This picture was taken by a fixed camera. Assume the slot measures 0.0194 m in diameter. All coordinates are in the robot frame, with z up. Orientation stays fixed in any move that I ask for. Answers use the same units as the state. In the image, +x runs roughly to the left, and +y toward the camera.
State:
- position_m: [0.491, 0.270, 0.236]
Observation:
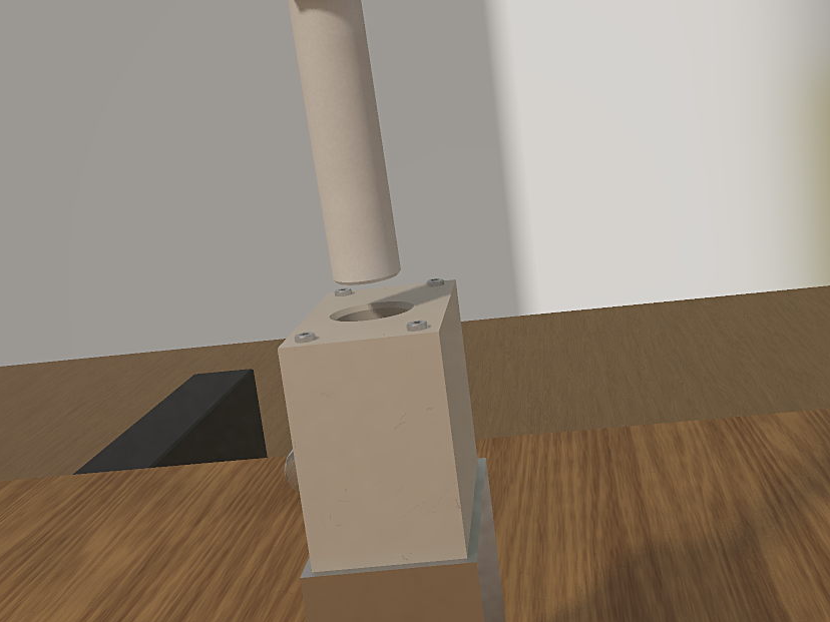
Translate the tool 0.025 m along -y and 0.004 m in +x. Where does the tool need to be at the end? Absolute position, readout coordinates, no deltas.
[0.495, 0.245, 0.236]
